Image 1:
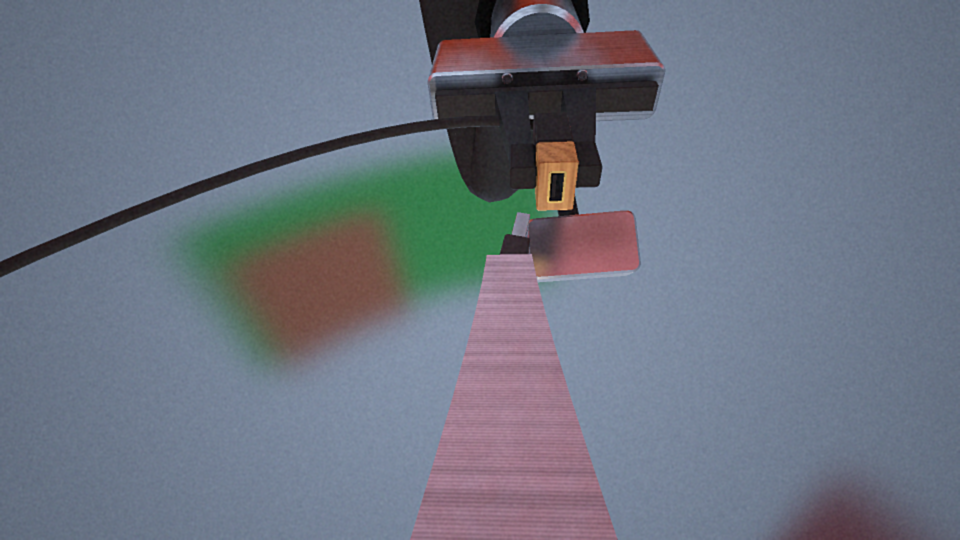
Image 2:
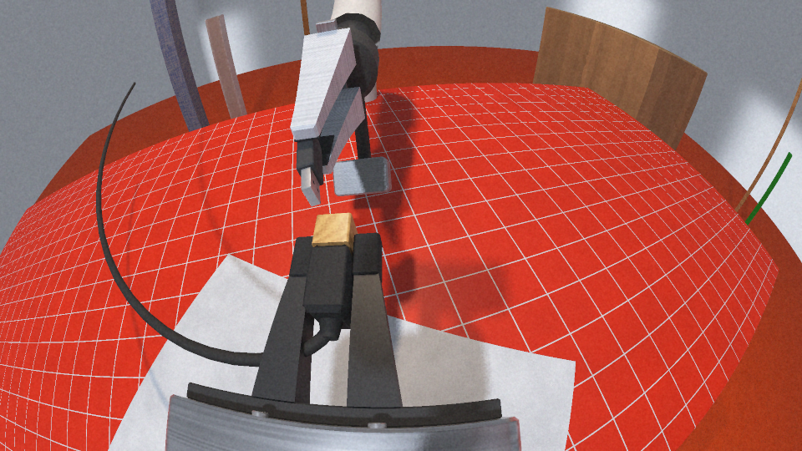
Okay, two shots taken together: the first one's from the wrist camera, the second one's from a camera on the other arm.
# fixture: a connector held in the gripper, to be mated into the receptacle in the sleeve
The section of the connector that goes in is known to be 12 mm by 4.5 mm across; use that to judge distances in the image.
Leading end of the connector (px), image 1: [522, 225]
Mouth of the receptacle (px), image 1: [556, 187]
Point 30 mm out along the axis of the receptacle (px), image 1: [565, 244]
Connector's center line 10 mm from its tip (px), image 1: [517, 245]
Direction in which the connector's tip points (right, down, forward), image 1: [0.23, -0.75, 0.62]
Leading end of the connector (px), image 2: [311, 197]
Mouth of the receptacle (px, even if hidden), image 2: [340, 229]
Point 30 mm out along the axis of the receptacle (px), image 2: [347, 177]
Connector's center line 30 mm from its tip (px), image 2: [309, 151]
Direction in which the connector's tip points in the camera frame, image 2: [0.22, 0.80, -0.55]
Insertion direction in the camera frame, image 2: [0.02, 0.80, -0.60]
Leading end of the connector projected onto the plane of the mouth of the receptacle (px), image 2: [305, 221]
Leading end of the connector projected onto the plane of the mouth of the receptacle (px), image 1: [521, 202]
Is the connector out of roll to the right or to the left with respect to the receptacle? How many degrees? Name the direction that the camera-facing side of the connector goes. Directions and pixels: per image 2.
Left, 4°
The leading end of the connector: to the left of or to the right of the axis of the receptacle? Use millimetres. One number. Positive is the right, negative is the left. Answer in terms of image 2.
-14
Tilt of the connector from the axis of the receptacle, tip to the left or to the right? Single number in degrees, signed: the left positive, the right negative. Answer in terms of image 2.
-12
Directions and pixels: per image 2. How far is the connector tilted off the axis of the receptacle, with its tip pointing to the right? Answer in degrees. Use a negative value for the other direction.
12
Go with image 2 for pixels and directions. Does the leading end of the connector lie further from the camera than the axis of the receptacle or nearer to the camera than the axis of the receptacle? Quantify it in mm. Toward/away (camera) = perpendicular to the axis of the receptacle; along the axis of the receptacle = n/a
Nearer, 1 mm
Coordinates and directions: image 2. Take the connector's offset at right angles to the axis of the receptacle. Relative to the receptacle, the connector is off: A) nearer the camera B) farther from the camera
A
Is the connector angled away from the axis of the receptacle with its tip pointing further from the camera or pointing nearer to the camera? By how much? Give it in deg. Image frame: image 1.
Nearer, 2°
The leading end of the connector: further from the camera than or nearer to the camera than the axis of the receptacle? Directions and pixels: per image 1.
Further
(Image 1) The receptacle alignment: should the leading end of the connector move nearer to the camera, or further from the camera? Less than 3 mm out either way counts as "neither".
Nearer
